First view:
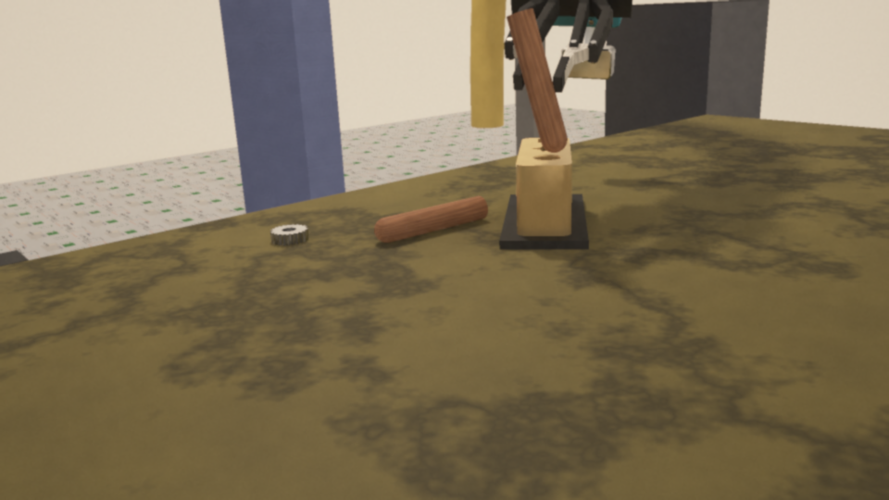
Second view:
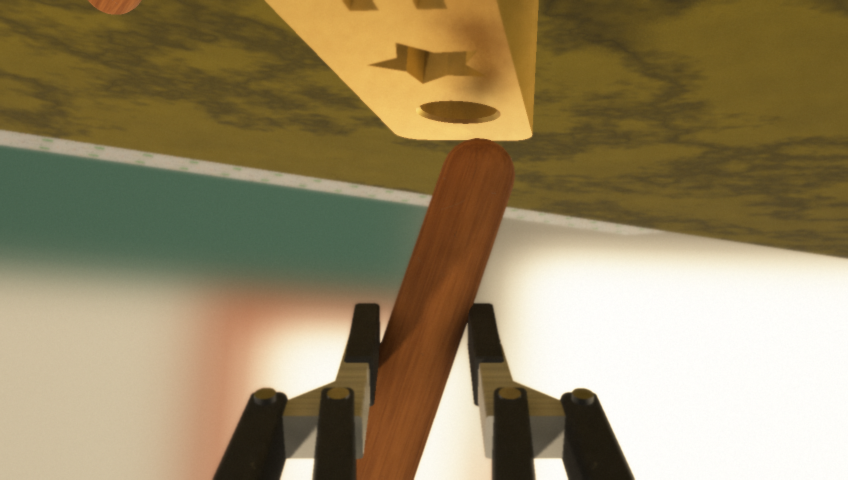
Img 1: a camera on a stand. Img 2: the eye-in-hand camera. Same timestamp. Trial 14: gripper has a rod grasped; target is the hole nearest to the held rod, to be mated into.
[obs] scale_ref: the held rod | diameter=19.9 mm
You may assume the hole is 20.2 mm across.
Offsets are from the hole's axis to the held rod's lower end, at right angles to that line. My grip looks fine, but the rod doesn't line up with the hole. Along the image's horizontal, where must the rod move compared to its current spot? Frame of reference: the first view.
To the left of it.
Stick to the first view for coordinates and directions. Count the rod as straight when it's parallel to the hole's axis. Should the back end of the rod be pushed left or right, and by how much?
Right, 15°
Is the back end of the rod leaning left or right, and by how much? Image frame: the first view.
Left, 15°
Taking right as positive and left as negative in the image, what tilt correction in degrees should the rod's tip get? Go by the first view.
-15°
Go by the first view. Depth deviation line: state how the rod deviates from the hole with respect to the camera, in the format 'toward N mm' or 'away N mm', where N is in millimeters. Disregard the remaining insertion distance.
toward 8.8 mm
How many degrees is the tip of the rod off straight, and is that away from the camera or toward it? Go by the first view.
4°, toward the camera
